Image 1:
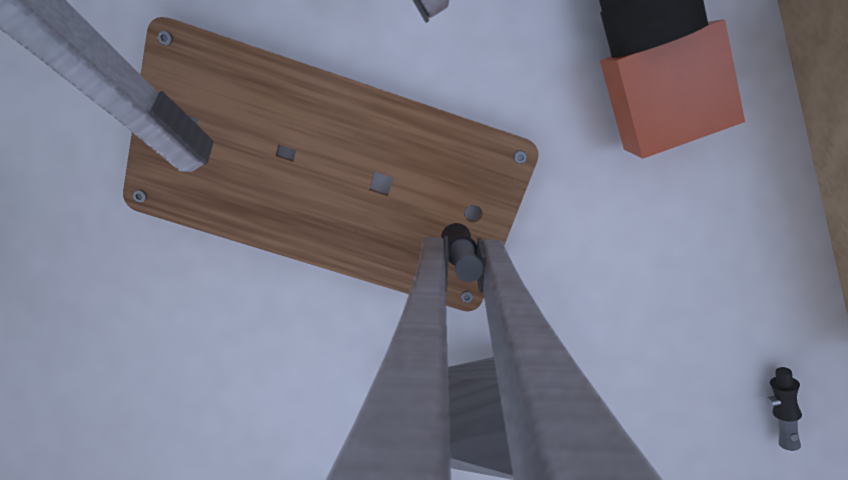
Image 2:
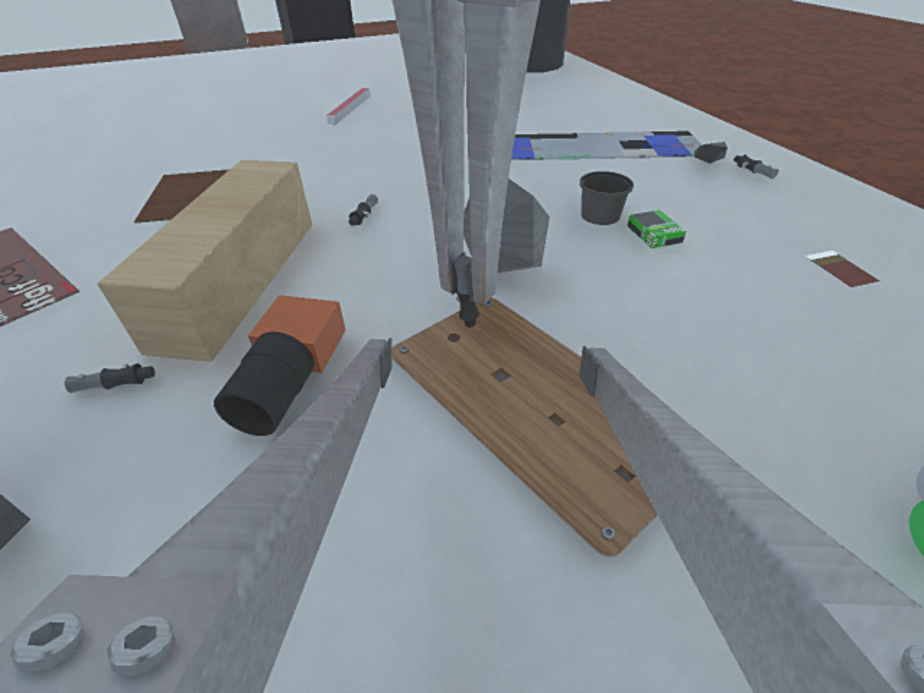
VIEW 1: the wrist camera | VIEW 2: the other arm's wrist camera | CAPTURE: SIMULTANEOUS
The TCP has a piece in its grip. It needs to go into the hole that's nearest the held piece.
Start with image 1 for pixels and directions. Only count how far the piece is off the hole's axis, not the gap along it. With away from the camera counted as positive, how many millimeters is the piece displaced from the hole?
2.8 mm

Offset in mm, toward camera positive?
-2.8 mm

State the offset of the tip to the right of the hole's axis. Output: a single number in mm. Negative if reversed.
-6.8

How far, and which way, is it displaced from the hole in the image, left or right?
6.8 mm left

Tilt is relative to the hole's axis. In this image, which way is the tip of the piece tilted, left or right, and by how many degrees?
Left, 6 degrees

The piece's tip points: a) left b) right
a
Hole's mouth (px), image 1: (473, 213)
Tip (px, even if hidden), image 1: (453, 232)
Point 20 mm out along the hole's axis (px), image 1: (477, 233)
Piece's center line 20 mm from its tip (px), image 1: (462, 254)
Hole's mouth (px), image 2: (453, 337)
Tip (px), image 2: (470, 324)
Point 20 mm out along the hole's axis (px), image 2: (452, 301)
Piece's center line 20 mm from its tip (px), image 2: (465, 284)
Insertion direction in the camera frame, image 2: [0.02, 0.74, 0.68]
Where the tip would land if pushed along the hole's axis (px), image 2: (470, 337)
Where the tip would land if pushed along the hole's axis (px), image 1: (453, 225)

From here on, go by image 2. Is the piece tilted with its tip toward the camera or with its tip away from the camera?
It's tilted 2° with its tip toward the camera.

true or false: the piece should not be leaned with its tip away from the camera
false
